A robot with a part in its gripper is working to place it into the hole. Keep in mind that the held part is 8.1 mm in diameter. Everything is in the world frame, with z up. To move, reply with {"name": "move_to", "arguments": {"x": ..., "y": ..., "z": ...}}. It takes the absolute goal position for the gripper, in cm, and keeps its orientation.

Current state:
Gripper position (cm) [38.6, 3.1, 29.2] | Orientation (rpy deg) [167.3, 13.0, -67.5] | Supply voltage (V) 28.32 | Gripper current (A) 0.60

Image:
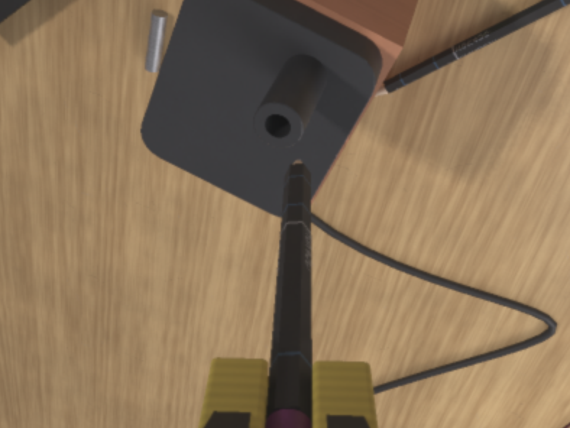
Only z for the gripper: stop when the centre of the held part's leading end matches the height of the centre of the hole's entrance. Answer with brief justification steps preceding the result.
Now at [38.6, 3.1, 29.2]
Move by [0.0, 0.0, -1.1]
x: 38.6 + 0.0 = 38.6
y: 3.1 + 0.0 = 3.1
z: 29.2 - 1.1 = 28.1
Final answer: {"name": "move_to", "arguments": {"x": 38.6, "y": 3.1, "z": 28.1}}
